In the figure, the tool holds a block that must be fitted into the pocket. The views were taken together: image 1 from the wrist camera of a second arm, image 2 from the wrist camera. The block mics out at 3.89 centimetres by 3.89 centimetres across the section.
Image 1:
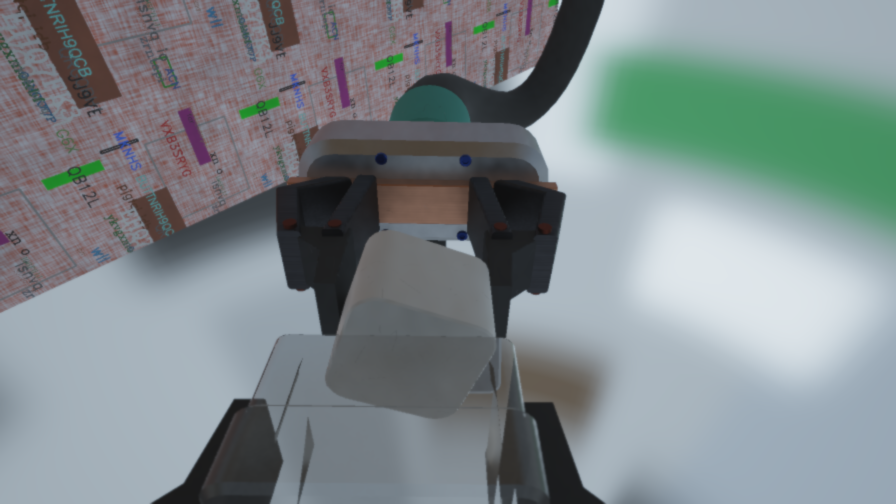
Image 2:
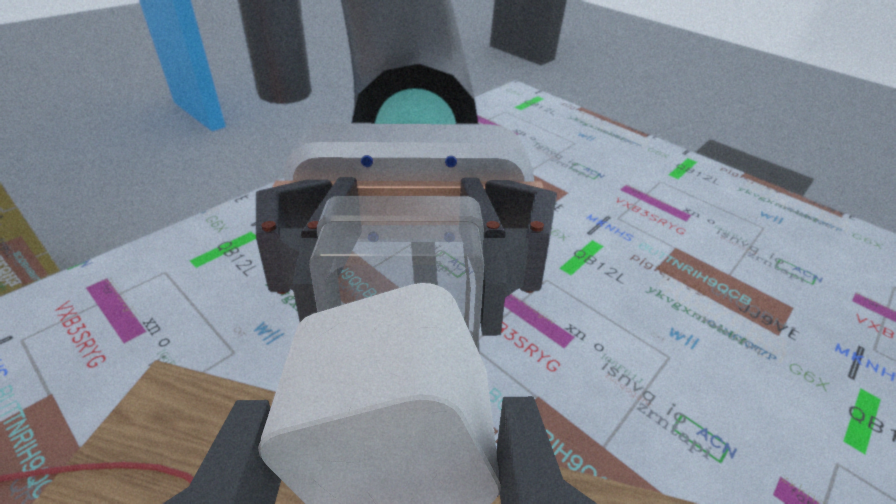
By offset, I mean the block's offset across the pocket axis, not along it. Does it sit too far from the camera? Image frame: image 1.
Yes.

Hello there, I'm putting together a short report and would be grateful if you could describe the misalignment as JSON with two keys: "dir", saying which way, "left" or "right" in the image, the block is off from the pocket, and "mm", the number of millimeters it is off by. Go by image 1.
{"dir": "right", "mm": 1}

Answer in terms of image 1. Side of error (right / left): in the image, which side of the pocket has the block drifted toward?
Right
